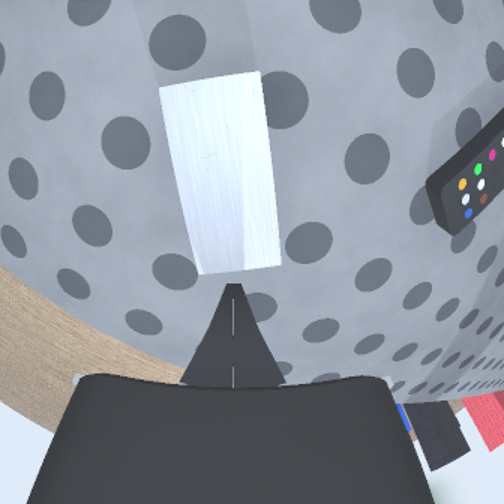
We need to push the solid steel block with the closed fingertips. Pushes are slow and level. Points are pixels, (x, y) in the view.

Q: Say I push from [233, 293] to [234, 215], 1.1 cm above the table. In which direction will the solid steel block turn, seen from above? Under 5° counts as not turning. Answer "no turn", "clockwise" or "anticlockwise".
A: no turn
